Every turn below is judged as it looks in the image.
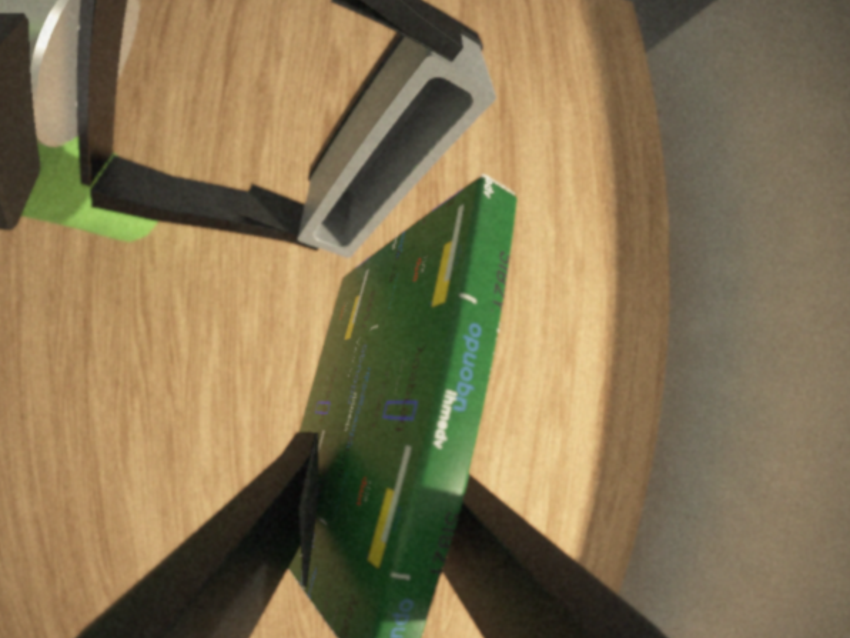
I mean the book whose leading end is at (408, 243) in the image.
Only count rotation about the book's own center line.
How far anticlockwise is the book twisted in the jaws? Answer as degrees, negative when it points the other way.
-21
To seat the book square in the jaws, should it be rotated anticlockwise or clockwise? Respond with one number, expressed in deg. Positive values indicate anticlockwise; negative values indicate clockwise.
21
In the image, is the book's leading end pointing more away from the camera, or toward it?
Away
